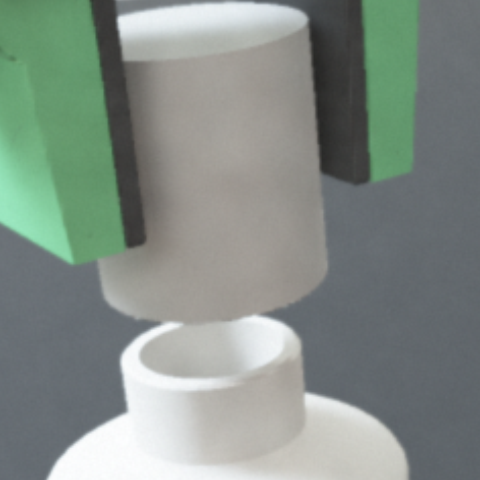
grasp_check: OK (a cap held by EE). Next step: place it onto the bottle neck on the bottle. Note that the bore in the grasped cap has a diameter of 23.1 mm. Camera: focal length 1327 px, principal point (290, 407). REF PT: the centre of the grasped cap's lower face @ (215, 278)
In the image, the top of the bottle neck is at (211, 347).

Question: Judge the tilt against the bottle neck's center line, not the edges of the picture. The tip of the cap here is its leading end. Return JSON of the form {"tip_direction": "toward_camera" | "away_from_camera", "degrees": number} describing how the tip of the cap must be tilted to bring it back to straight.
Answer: {"tip_direction": "toward_camera", "degrees": 2}

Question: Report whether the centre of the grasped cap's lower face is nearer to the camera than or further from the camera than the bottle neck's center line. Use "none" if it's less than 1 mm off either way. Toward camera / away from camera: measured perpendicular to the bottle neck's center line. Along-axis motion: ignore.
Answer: Nearer

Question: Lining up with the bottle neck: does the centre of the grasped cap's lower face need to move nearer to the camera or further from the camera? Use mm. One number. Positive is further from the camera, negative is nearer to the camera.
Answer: 8

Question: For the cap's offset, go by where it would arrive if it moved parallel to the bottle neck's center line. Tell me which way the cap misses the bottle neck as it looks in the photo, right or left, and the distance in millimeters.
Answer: Right, 1 millimeter

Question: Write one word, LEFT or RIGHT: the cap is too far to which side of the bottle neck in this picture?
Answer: RIGHT

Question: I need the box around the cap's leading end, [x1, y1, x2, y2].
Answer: [103, 237, 326, 325]

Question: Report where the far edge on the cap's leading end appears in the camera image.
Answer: (210, 239)

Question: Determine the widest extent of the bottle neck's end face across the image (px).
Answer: 172 px

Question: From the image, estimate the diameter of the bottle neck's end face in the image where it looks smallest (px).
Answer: 68 px

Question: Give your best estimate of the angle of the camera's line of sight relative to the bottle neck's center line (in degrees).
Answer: 67 degrees

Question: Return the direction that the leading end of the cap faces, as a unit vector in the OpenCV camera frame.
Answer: [0.09, 0.88, 0.47]

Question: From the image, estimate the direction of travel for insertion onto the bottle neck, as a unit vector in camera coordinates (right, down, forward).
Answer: [0.08, 0.89, 0.44]

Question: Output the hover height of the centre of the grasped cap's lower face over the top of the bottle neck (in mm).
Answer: 12 mm

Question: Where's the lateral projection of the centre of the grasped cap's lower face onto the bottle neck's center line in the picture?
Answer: (200, 256)

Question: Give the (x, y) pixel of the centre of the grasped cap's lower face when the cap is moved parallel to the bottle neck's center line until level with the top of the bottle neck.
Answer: (225, 373)
